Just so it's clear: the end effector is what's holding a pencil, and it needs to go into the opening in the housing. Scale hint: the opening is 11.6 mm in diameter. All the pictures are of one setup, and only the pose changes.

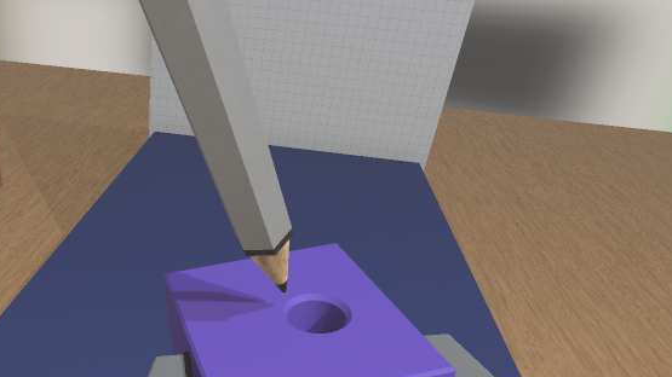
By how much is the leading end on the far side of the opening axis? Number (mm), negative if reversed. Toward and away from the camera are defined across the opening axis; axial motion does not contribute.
0.1
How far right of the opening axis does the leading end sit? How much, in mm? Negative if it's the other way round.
-6.6
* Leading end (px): [284, 290]
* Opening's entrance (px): [316, 312]
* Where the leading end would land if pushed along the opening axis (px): [283, 310]

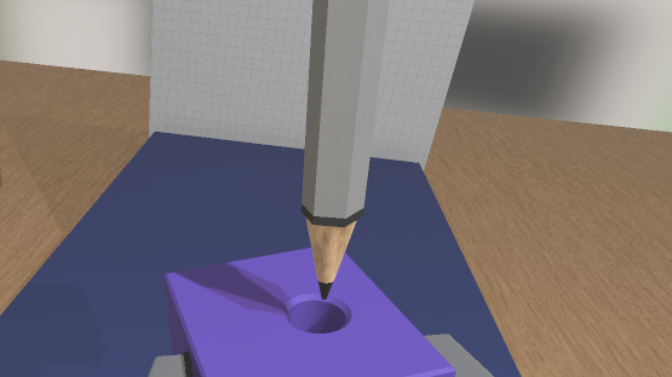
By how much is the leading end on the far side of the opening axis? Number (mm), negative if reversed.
-4.0
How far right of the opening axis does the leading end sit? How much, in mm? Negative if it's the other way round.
1.2
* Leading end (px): [324, 298]
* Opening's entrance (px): [316, 312]
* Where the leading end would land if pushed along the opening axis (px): [321, 325]

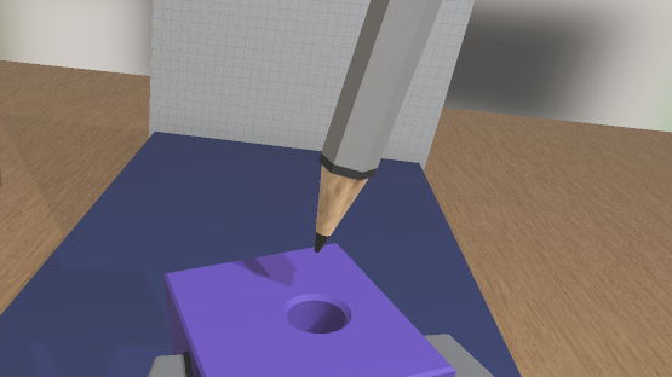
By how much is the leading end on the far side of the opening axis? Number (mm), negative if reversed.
5.7
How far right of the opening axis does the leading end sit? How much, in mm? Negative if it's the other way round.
-0.8
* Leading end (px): [316, 251]
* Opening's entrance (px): [316, 312]
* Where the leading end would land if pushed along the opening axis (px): [313, 296]

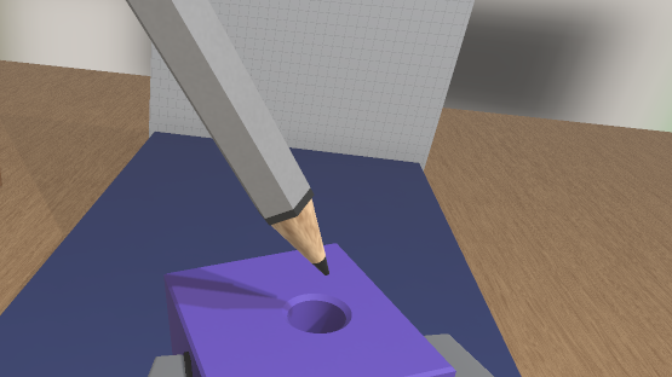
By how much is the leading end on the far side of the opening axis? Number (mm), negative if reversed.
-1.8
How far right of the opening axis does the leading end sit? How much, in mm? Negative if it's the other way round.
1.4
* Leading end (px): [326, 273]
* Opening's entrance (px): [316, 312]
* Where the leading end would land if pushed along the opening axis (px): [323, 318]

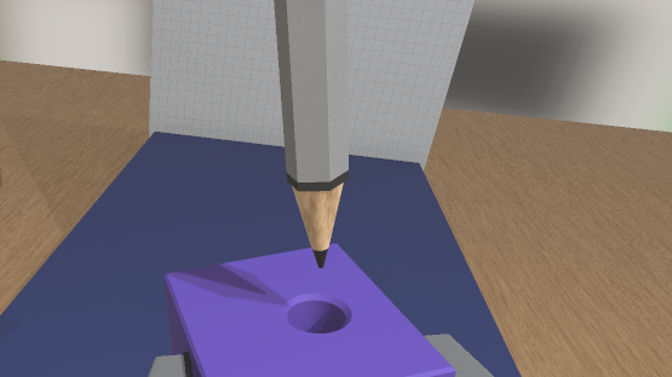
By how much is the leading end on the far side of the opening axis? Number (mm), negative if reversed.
-1.7
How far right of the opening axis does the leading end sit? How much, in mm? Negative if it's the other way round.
0.2
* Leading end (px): [320, 266]
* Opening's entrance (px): [316, 312]
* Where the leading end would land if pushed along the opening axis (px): [317, 317]

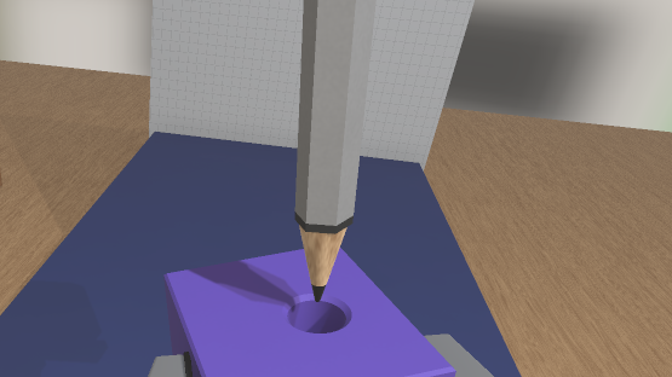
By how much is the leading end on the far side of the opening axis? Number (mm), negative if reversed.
0.0
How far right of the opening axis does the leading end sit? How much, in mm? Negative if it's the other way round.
0.0
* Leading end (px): [317, 300]
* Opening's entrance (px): [316, 312]
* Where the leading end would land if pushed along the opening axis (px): [316, 312]

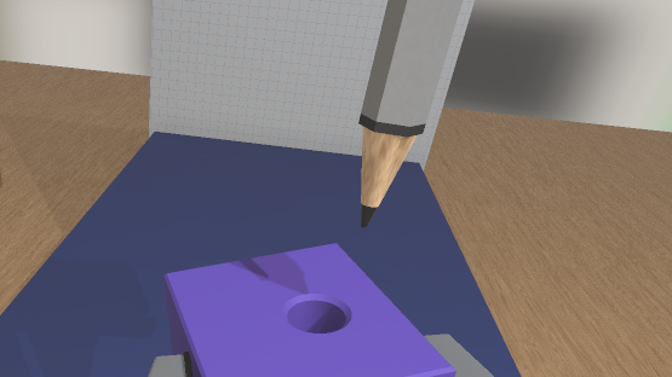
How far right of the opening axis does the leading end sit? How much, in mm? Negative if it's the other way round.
7.1
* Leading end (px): [363, 226]
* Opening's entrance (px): [316, 312]
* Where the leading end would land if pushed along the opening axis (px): [353, 314]

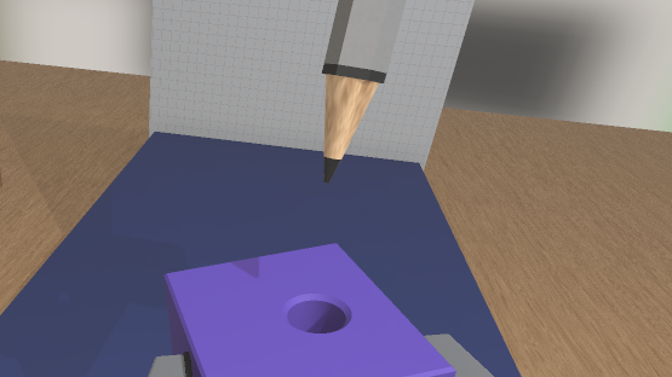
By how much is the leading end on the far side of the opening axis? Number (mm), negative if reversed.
2.7
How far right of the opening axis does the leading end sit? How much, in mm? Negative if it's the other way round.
0.0
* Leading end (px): [326, 182]
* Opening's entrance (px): [316, 312]
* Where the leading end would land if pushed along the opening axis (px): [317, 304]
